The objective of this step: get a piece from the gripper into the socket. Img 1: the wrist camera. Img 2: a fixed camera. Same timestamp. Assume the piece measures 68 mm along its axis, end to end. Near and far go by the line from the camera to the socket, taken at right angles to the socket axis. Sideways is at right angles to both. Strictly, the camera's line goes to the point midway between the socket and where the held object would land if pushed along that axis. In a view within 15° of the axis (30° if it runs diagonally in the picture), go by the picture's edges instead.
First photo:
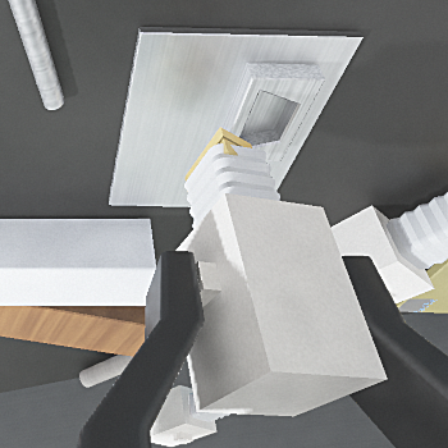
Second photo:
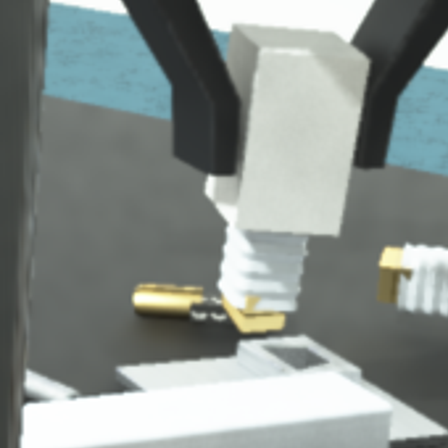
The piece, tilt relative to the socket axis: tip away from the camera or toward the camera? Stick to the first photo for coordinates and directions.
Toward

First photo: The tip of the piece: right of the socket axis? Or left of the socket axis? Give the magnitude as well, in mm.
Left, 13.9 mm

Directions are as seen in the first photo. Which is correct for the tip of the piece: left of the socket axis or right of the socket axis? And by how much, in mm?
Left, 13.9 mm

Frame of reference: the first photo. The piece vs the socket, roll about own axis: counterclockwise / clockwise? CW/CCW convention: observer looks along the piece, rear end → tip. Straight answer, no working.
Clockwise
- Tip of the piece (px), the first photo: (219, 155)
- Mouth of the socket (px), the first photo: (267, 123)
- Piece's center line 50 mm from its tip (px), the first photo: (263, 320)
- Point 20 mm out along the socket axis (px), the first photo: (285, 173)
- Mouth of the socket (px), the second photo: (299, 355)
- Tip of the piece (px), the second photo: (253, 319)
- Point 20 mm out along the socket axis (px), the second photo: (306, 276)
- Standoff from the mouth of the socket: 11.0 mm
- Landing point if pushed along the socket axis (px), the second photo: (249, 362)
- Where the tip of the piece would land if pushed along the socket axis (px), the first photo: (212, 128)
